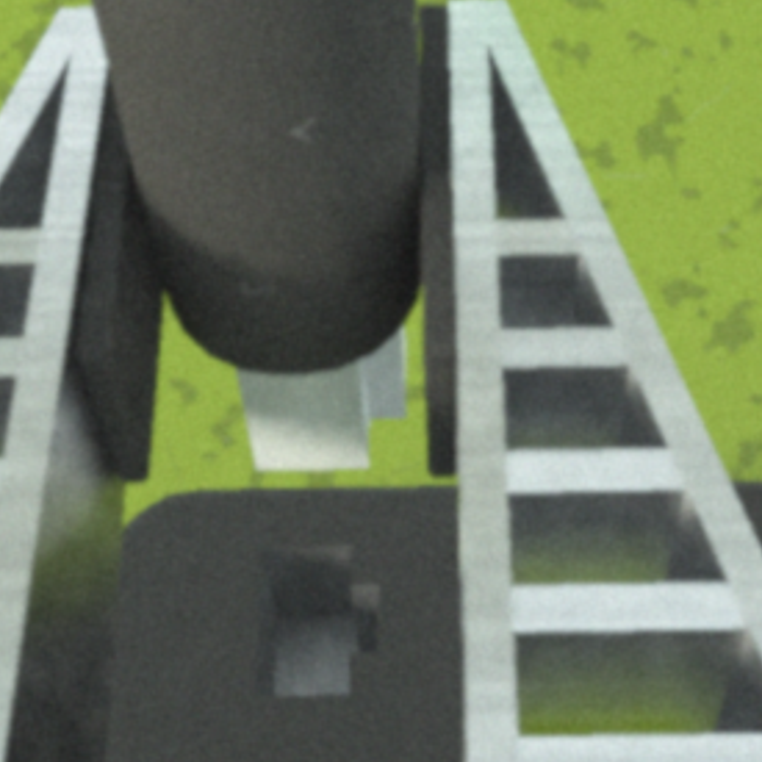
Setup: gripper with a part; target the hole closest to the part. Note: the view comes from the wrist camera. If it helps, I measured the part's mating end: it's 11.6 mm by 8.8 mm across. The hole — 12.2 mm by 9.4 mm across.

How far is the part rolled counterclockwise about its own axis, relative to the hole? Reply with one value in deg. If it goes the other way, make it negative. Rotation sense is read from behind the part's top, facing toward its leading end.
0

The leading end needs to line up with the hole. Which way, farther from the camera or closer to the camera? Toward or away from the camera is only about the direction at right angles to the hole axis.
farther

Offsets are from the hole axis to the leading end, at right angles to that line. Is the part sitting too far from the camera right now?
No

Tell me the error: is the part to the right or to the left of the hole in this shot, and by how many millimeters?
To the right, 3.4 millimeters

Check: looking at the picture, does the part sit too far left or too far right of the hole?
Too far right

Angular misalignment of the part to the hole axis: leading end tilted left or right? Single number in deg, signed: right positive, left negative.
0
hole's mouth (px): (303, 618)
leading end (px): (315, 384)
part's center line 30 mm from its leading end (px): (272, 76)
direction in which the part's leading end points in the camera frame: [0.03, 0.58, 0.81]
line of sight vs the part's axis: 29°
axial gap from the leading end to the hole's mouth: 39.2 mm
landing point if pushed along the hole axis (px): (349, 627)
